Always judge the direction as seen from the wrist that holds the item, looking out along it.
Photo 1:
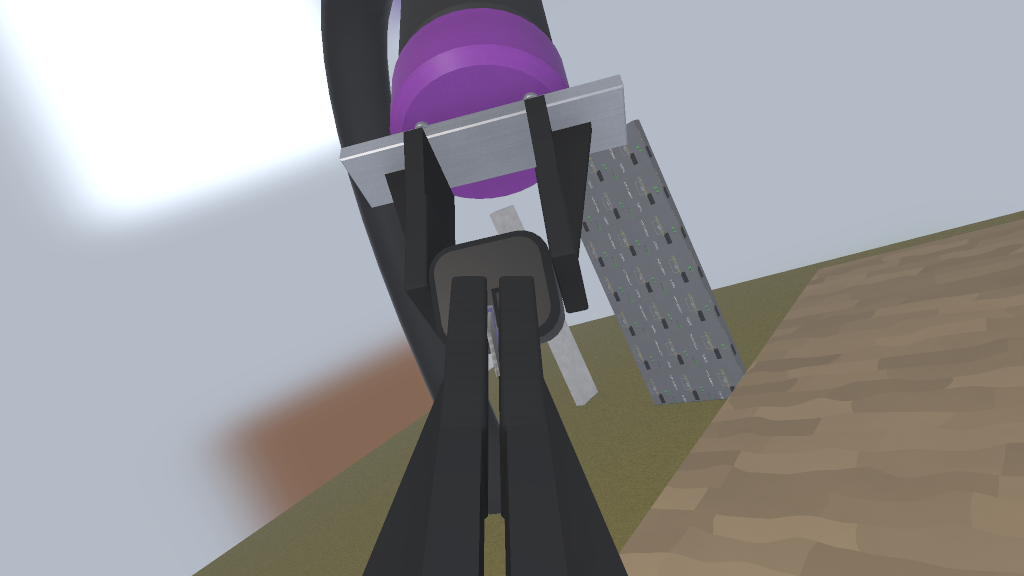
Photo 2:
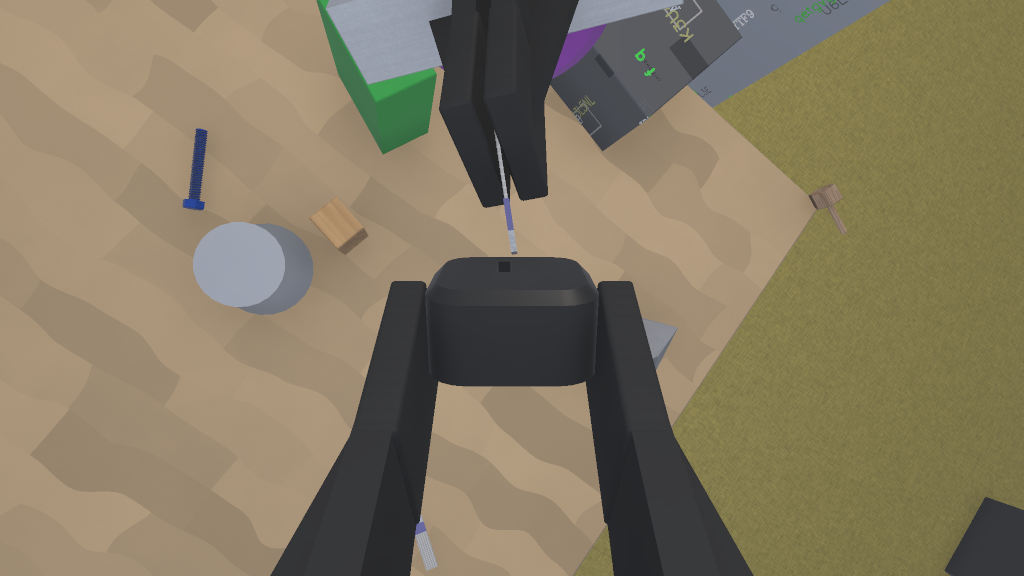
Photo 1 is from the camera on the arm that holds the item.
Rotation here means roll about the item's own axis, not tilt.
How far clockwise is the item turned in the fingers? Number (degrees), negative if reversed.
-12
